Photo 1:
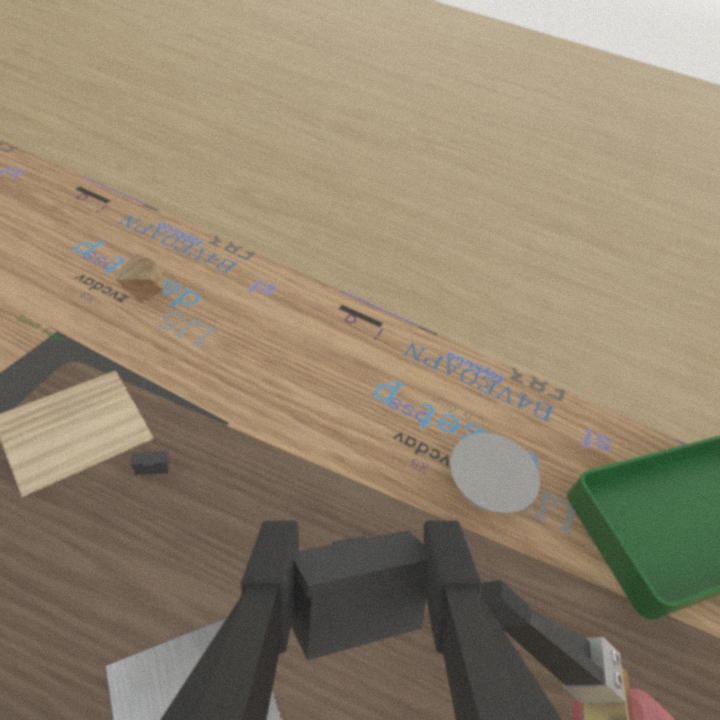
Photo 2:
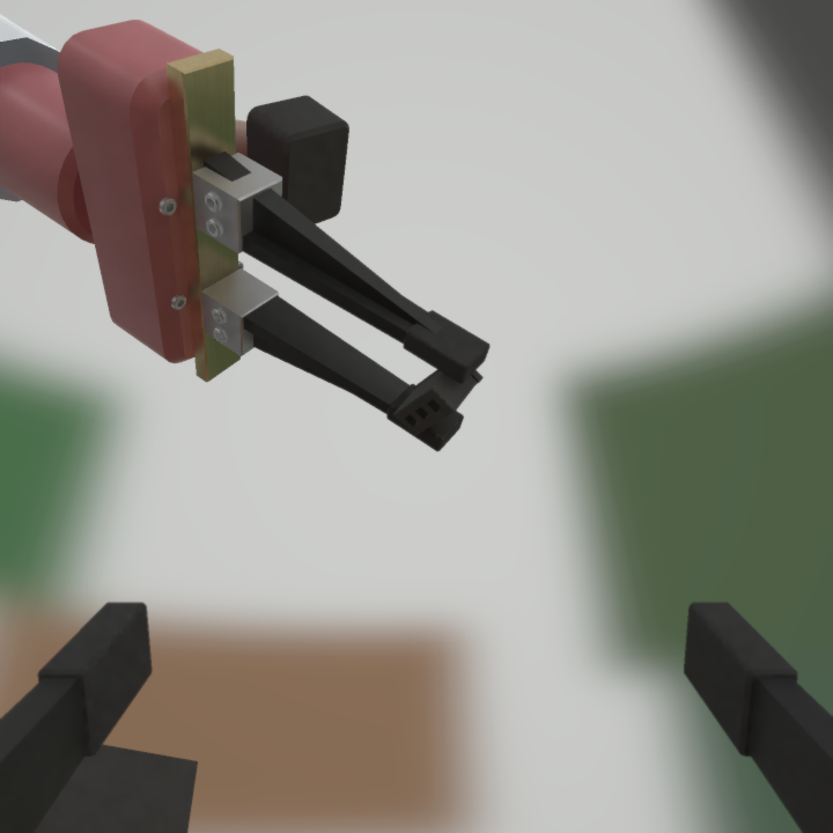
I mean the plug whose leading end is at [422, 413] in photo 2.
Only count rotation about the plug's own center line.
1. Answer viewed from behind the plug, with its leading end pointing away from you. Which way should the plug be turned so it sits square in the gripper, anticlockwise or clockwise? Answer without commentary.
clockwise
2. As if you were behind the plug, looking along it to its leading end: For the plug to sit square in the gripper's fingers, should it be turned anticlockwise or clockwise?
clockwise
